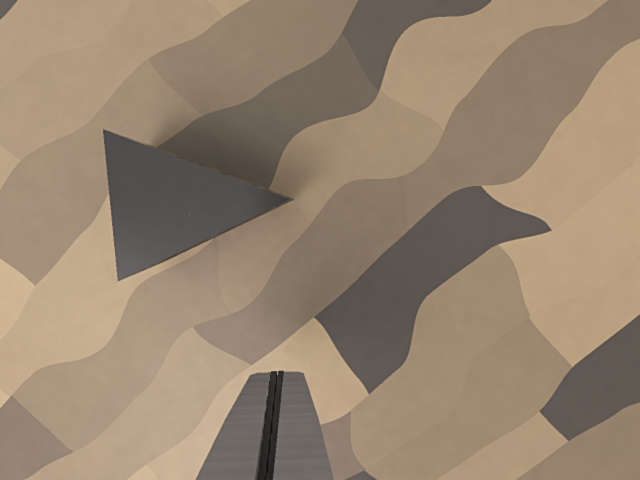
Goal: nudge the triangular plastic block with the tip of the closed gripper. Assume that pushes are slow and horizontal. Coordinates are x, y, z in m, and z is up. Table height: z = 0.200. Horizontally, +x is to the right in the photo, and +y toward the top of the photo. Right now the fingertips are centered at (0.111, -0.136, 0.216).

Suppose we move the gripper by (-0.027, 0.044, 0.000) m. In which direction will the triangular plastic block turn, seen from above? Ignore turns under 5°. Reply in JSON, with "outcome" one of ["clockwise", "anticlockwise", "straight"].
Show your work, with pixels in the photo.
The push goes from (278, 380) to (161, 204).
In the photo, it goes mostly up.
The center of mass is at (188, 203). Projected to the push's height, it's at (183, 203).
The push's line passes left of the center of mass.
Pushing up, left of the center of mass, turns it clockwise.
Answer: {"outcome": "clockwise"}
